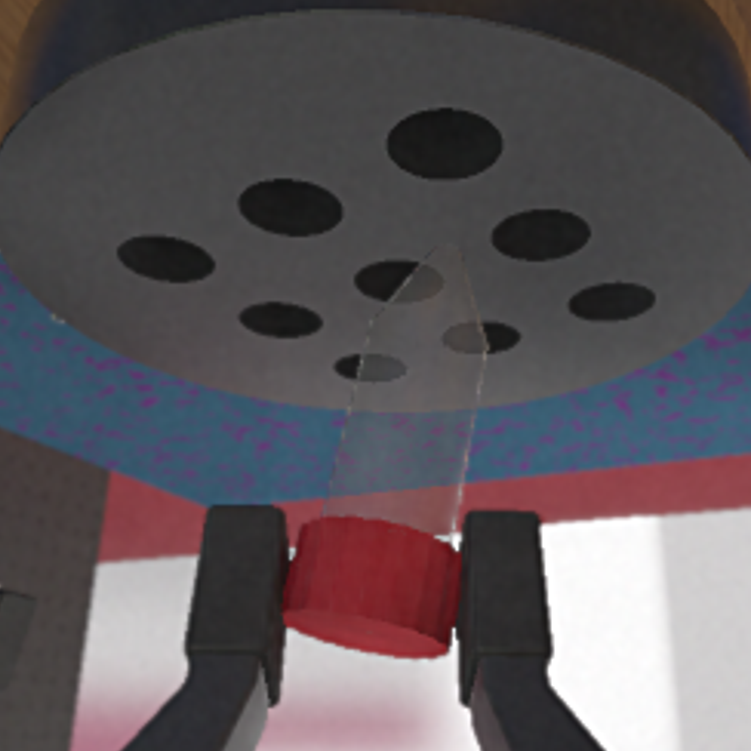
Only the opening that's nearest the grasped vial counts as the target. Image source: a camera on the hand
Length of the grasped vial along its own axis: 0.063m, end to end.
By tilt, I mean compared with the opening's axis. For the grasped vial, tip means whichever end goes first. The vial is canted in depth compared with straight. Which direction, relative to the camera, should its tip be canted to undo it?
Toward the camera

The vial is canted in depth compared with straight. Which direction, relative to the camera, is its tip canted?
Away from the camera

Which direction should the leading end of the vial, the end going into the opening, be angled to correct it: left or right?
left

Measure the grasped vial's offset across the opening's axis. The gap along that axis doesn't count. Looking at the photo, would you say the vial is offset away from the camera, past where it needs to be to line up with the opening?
No
